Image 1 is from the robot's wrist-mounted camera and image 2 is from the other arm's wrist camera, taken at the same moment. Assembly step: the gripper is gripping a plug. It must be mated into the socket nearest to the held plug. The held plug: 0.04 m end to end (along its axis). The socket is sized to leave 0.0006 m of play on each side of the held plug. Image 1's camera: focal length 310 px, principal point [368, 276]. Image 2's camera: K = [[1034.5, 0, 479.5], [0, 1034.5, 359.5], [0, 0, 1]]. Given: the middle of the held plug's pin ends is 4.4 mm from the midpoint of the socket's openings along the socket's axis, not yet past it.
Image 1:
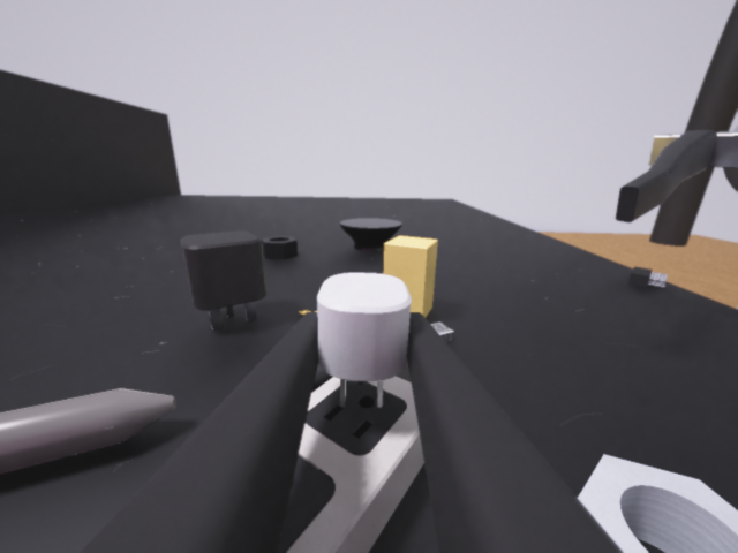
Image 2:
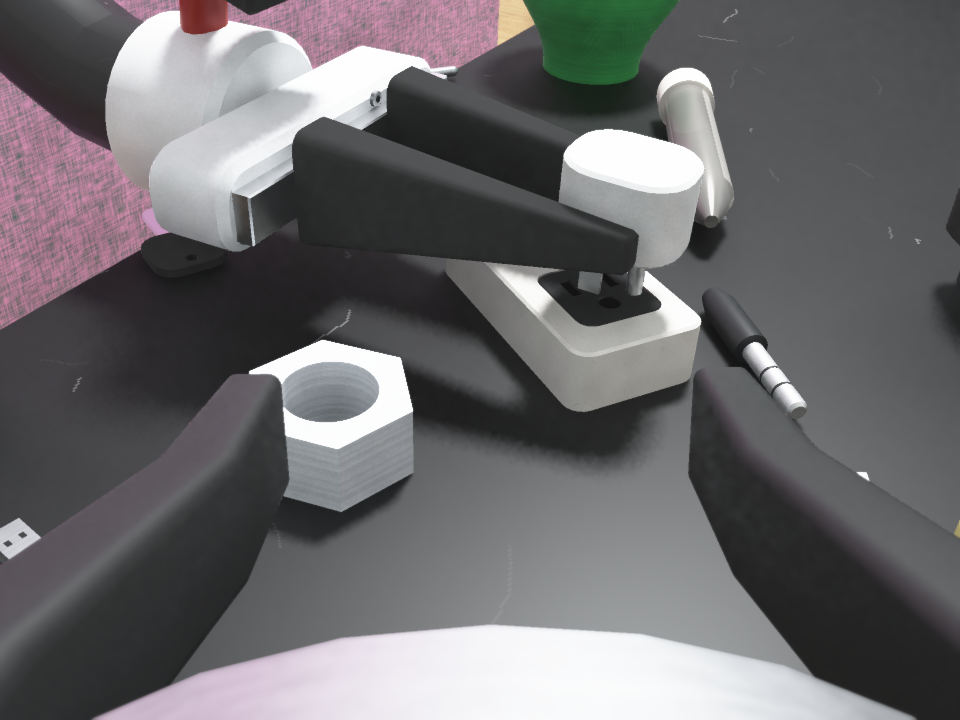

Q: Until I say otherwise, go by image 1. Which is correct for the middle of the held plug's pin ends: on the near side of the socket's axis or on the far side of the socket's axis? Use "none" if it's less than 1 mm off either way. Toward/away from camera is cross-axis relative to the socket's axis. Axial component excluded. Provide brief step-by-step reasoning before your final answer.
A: Image 1: lower end at [361, 391], socket at [357, 410]
Image 2: lower end at [613, 285], socket at [598, 291]
Let g be the gap along the axis, d the offset away from image 1's camera, and s the offset to the right in image 1
s ≈ 1.6 mm
In image 1 it looks 6.4 mm out along the axis: 0.74 g + 0.67 d - 0.01 s = 6.4
In image 2 it looks 4.1 mm across the axis (right is positive): 0.96 d - 0.29 s = 4.1
Solving: g = 4.4 mm, d = 4.8 mm
Final answer: Far side
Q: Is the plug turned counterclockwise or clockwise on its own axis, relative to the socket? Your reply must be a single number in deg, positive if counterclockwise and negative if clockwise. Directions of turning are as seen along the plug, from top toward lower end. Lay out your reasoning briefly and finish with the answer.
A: Across its lower end, its midline runs from [342, 391] to [380, 392]
Matched to the socket, that would run from [346, 384] to [377, 399]
So it's rolled about 36° counterclockwise
Final answer: 36
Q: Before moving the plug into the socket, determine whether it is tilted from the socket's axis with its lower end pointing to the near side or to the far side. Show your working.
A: If it were straight, the plug would be seen about 51° from end-on
It's seen about 53° from end-on
Its top leans 53 - 51 = 2° to the far side, so its lower end points to the near side
Final answer: Near side
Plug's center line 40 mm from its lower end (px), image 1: [364, 288]
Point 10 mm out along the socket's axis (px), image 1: [357, 387]
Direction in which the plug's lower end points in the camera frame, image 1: [-0.03, 0.96, 0.29]
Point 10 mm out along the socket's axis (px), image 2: [602, 262]
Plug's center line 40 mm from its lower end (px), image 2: [634, 158]
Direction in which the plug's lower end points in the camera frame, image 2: [-0.05, 0.79, 0.62]
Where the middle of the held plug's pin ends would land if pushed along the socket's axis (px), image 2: [612, 298]
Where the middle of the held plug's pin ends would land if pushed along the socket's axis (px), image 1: [361, 401]
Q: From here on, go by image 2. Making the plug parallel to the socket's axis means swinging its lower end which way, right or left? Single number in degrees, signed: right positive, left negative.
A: 1
